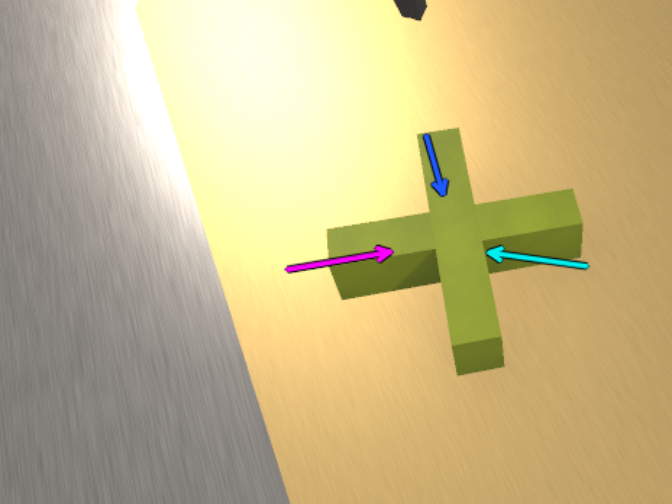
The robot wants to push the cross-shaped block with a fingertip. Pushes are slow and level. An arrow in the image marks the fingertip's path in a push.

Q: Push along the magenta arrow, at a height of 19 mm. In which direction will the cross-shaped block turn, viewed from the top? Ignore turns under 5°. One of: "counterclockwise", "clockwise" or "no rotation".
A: no rotation
